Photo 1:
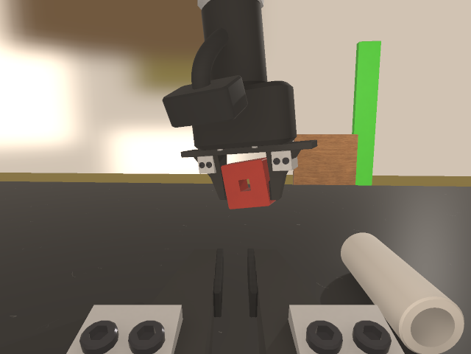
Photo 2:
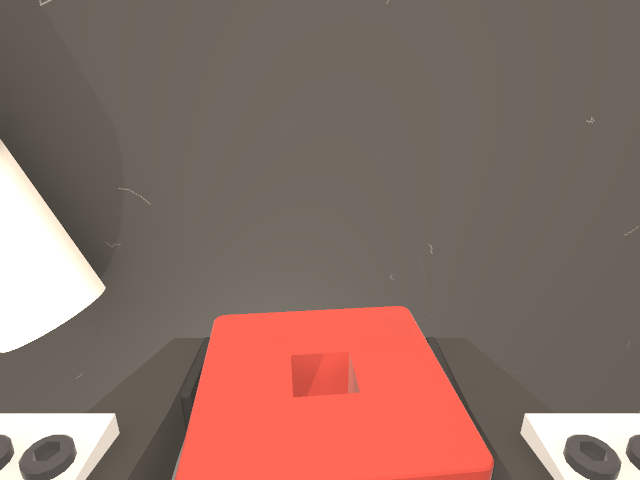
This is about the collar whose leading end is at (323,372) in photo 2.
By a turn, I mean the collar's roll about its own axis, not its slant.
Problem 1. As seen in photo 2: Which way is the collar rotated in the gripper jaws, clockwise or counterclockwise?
counterclockwise
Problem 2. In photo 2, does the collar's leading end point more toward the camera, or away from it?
toward
